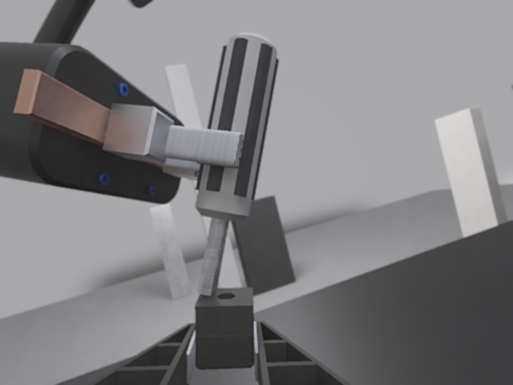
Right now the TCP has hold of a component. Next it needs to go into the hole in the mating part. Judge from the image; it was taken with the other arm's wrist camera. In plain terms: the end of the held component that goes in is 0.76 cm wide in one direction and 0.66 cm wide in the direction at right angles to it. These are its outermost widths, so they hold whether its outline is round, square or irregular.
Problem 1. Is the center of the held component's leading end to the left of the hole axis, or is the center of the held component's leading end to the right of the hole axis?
left
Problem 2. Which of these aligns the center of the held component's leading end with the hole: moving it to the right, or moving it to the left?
right
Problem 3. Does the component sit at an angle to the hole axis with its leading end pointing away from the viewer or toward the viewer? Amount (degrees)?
5 deg toward
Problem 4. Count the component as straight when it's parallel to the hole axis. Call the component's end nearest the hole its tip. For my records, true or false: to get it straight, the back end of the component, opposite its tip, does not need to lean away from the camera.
True
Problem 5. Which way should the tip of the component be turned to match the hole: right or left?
Right
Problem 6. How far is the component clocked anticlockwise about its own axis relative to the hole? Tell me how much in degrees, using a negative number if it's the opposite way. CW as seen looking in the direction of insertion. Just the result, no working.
-1
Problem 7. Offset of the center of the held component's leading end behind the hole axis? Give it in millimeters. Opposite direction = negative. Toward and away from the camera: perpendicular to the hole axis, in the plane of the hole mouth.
1
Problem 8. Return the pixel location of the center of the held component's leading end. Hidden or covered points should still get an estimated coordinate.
[206, 294]
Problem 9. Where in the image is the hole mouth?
[225, 296]
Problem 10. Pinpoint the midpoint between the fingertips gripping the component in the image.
[248, 159]
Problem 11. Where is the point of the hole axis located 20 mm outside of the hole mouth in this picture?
[225, 246]
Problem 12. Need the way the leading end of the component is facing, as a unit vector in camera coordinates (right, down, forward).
[-0.17, 0.98, -0.09]
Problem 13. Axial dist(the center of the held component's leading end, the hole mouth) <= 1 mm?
yes
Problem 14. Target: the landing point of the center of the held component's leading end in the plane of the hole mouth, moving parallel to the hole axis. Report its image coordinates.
[206, 296]
